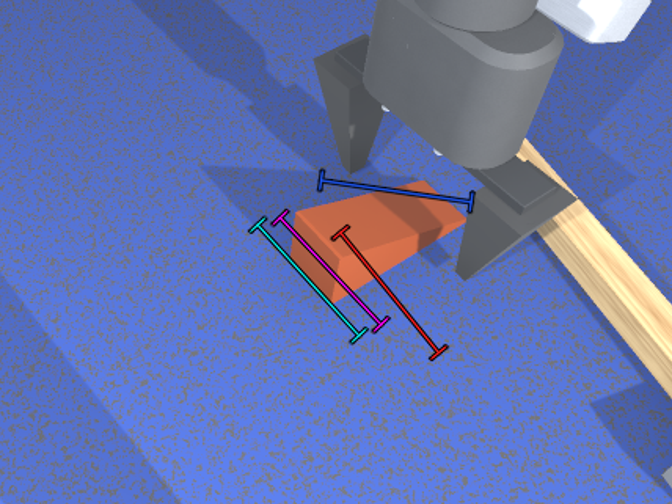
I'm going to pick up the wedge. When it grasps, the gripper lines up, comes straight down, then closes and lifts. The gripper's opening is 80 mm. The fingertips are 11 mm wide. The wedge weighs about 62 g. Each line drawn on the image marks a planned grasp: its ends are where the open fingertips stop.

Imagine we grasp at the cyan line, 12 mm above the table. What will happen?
It's held firmly, and lifts cleanly.
